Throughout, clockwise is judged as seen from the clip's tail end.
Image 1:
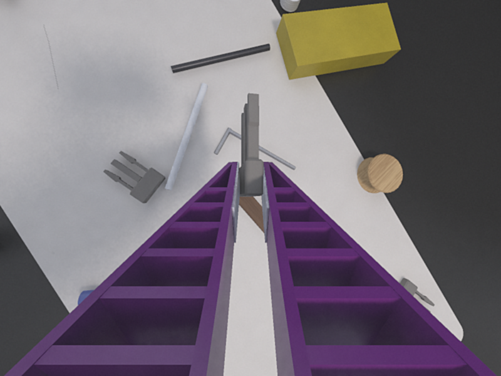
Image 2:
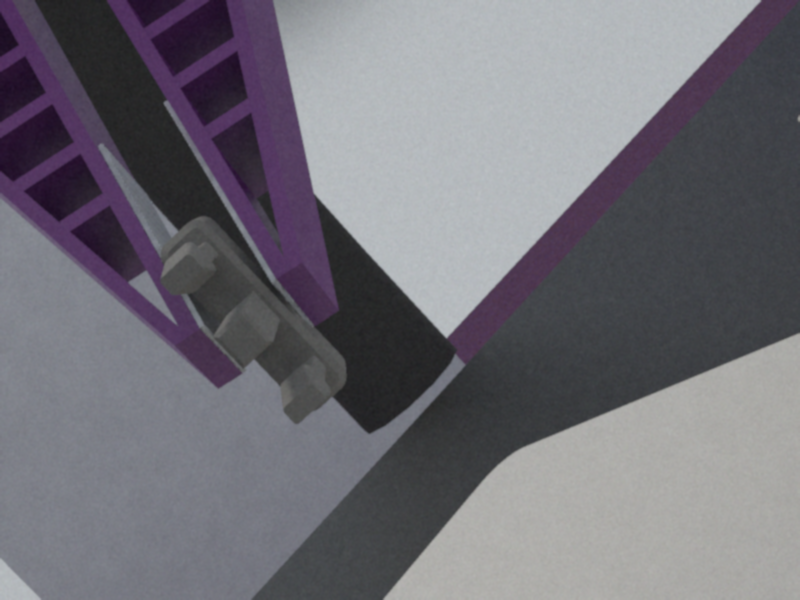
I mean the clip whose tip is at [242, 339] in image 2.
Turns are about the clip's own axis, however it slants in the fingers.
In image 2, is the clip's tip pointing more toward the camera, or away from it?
toward
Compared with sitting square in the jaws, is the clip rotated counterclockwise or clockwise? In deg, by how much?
clockwise, 10°
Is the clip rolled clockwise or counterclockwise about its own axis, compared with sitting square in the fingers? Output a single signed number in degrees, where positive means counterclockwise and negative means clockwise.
-10
